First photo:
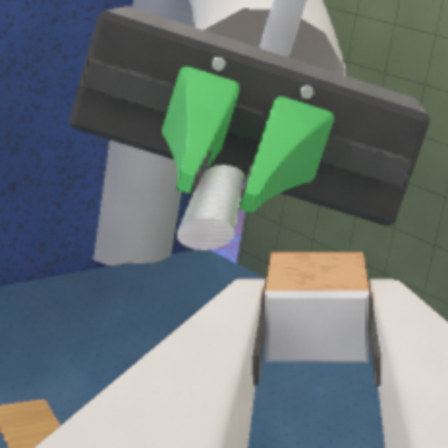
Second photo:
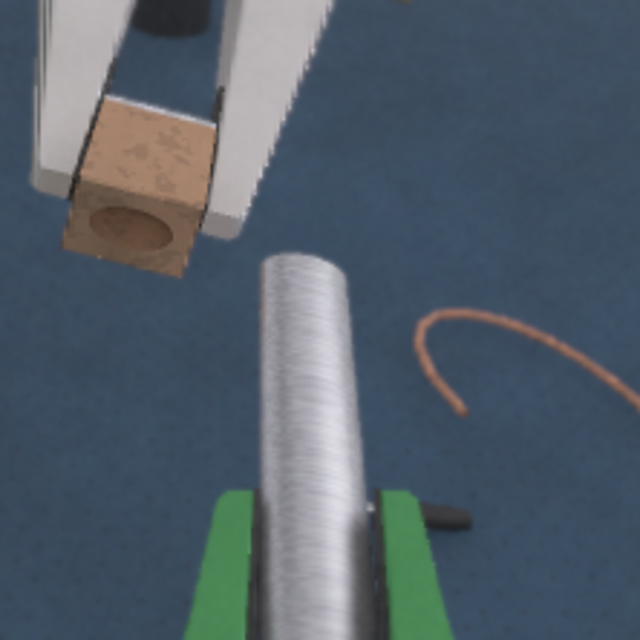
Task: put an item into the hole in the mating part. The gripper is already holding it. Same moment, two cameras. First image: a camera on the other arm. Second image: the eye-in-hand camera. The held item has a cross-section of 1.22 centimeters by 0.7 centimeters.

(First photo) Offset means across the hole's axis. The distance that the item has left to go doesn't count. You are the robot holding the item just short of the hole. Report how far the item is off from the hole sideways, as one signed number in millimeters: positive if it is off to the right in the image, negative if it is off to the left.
-24.9 mm

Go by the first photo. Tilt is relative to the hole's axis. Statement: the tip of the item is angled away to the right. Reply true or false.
true

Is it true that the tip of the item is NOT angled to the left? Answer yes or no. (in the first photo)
yes

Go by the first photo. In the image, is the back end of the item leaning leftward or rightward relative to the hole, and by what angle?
Leftward, 2°

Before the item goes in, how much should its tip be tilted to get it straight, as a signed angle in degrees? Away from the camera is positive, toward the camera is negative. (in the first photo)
+3°

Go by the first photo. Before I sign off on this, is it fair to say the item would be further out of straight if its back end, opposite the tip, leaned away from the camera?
Yes

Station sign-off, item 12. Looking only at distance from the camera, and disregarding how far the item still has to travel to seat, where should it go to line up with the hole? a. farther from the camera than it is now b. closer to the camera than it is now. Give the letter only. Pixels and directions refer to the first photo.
a
